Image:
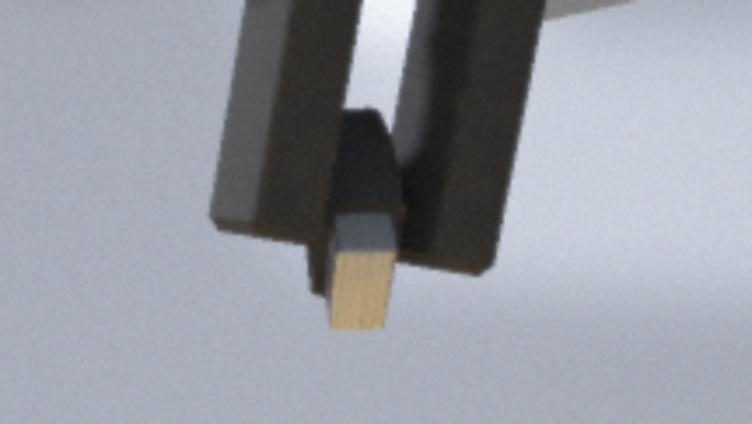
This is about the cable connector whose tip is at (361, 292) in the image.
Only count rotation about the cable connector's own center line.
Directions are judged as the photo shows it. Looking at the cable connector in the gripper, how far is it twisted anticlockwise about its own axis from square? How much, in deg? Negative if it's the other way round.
+18
